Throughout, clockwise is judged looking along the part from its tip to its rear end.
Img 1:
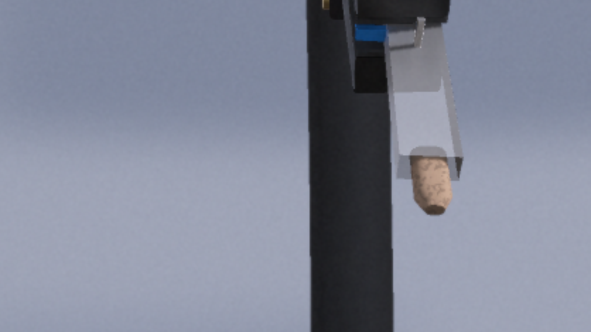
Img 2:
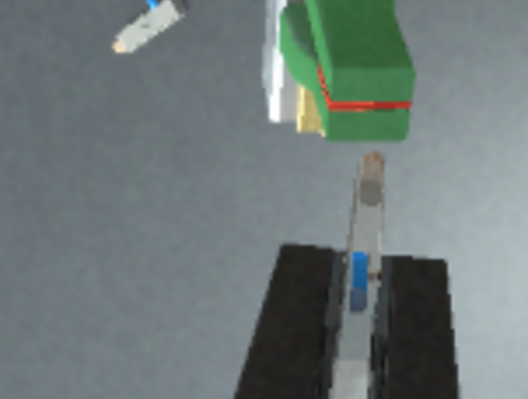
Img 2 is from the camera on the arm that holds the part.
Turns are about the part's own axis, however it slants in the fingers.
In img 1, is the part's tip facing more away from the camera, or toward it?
Toward
